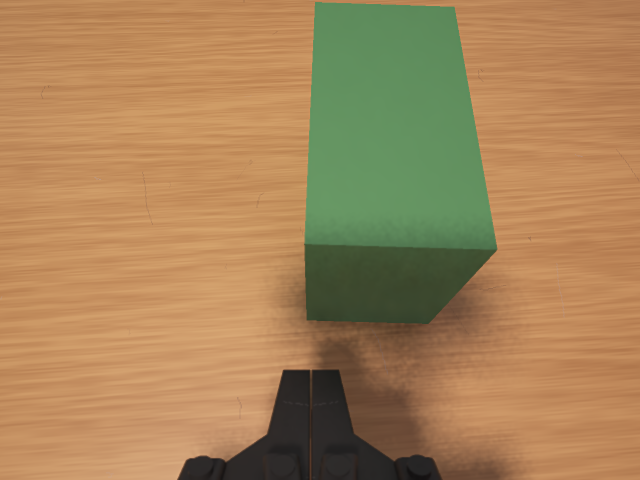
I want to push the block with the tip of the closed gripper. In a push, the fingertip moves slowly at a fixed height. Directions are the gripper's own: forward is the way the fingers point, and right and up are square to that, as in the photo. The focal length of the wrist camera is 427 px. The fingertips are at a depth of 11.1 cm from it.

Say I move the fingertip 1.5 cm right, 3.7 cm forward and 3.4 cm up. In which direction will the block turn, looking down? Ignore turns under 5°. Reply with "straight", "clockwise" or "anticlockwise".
straight

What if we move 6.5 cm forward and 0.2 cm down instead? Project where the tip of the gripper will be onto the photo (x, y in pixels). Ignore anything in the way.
(311, 278)

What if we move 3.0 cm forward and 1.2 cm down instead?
(310, 352)
